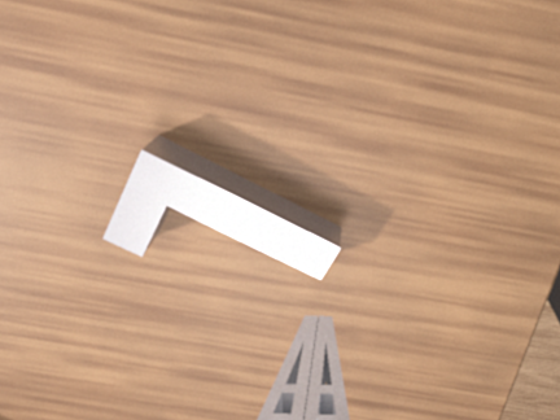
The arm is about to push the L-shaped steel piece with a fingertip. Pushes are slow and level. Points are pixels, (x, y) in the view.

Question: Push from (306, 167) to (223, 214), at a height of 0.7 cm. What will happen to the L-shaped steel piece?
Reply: It slides, and turns clockwise by about 15° (seen from above).
